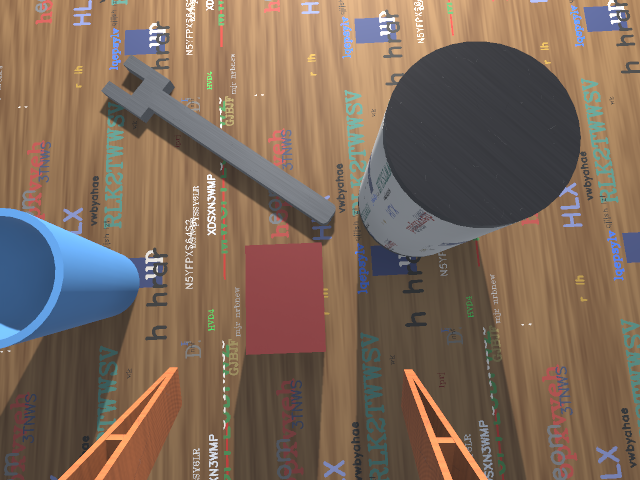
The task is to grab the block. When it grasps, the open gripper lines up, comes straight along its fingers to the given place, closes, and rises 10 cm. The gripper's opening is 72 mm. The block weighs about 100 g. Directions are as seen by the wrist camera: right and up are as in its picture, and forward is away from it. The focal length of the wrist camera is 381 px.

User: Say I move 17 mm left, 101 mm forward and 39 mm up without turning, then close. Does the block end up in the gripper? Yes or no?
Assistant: Yes

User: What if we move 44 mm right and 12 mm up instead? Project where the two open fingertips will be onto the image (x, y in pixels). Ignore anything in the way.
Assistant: (315, 349) and (538, 351)

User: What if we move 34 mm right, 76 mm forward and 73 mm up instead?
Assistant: (297, 191) and (435, 191)

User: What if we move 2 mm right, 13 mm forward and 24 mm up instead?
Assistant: (198, 306) and (399, 307)

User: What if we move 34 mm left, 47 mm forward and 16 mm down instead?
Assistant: (142, 380) and (303, 381)

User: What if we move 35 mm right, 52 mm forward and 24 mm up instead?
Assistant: (298, 291) and (454, 292)

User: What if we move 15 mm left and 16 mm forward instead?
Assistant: (153, 370) and (350, 371)

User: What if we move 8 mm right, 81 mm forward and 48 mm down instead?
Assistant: (249, 417) and (384, 418)
